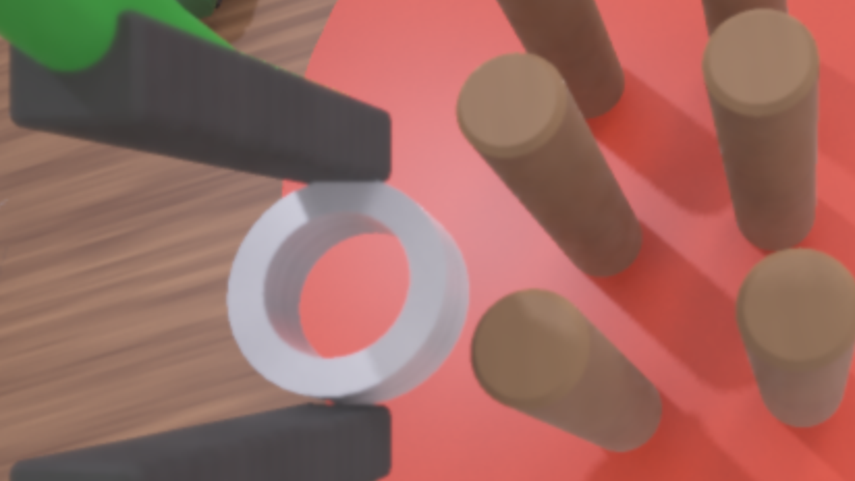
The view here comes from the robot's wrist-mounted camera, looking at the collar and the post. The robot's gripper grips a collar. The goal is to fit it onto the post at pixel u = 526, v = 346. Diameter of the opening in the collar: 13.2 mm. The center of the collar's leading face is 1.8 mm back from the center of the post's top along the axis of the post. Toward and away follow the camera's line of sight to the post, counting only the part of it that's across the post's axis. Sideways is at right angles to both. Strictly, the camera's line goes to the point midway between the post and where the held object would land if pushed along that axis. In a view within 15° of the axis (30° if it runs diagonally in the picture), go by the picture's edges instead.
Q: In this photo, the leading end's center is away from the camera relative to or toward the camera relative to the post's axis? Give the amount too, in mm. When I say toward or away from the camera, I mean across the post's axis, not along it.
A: away, 15 mm
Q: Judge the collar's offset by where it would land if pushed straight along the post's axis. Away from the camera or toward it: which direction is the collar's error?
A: Away from the camera.
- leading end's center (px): x=367, y=300
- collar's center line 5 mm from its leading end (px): x=344, y=288
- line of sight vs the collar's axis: 27 degrees
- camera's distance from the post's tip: 8.8 cm
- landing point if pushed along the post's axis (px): x=376, y=305
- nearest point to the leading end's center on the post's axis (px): x=521, y=342
